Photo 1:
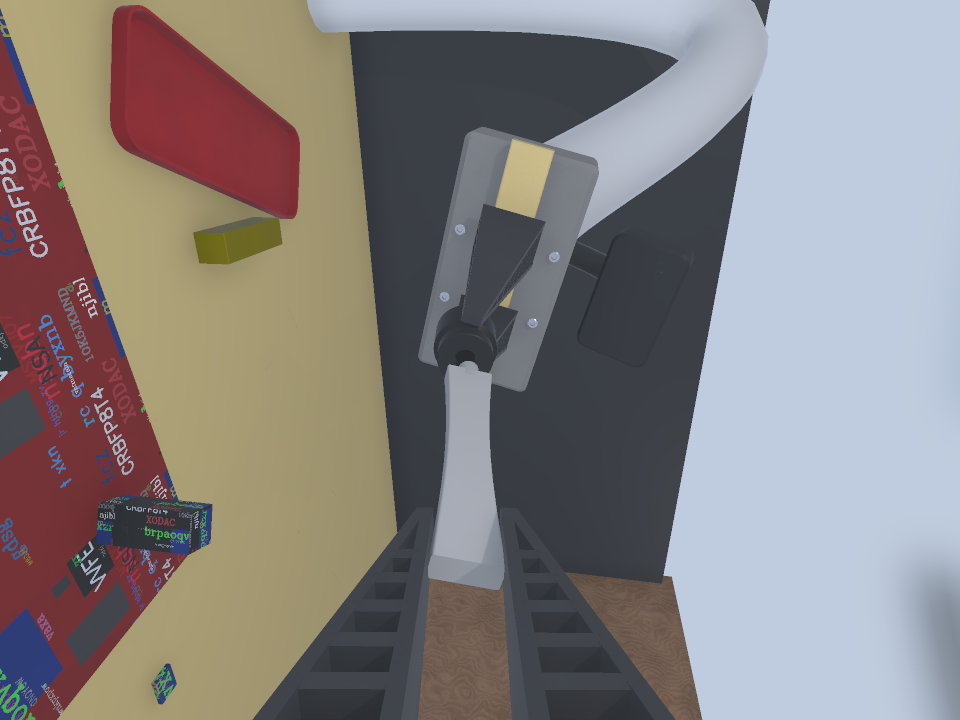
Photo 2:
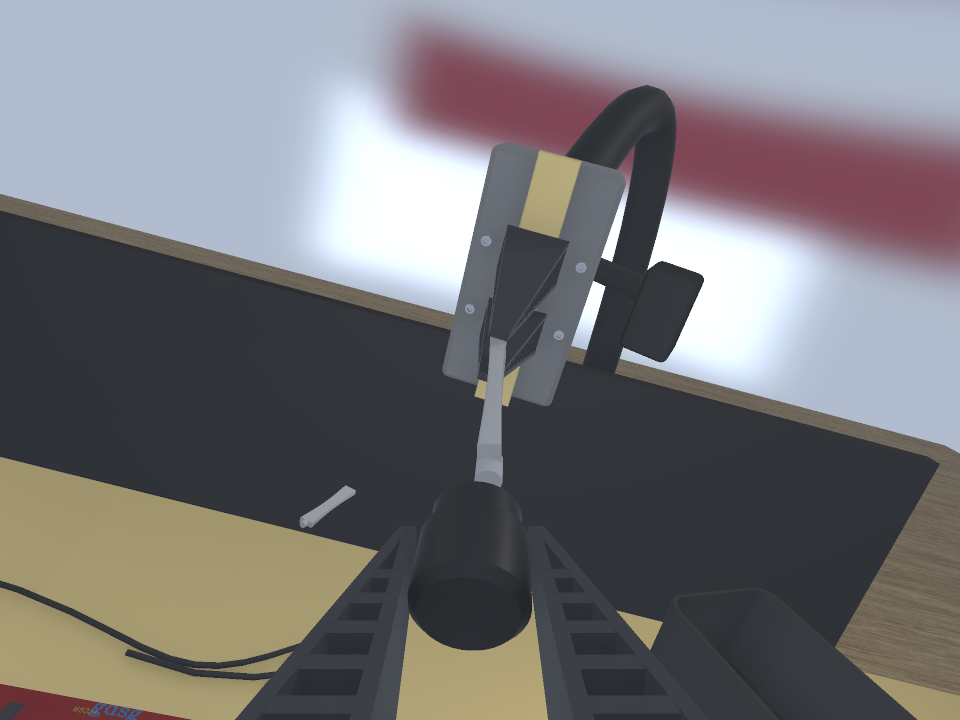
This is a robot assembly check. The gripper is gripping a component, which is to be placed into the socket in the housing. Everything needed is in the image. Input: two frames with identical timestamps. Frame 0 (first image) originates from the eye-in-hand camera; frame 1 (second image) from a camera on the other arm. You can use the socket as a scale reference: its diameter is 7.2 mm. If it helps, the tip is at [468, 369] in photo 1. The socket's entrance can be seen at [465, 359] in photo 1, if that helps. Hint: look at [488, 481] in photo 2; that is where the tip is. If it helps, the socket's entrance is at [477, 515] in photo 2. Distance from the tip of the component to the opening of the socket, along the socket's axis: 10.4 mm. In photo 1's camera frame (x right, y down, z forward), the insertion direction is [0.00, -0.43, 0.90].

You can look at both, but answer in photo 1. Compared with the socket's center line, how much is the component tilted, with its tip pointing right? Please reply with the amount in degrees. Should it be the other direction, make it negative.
0
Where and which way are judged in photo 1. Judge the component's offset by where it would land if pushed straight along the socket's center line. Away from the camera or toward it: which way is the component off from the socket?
toward
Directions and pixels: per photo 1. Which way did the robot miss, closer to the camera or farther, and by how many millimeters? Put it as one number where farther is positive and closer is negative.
-1.7 mm
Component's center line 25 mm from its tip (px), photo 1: [467, 412]
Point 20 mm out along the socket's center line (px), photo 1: [464, 389]
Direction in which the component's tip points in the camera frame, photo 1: [0.00, -0.43, 0.90]
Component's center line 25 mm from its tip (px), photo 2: [492, 421]
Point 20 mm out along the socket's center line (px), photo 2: [482, 457]
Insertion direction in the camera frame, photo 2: [-0.07, 0.43, -0.90]
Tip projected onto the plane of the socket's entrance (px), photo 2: [486, 513]
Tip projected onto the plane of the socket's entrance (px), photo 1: [468, 355]
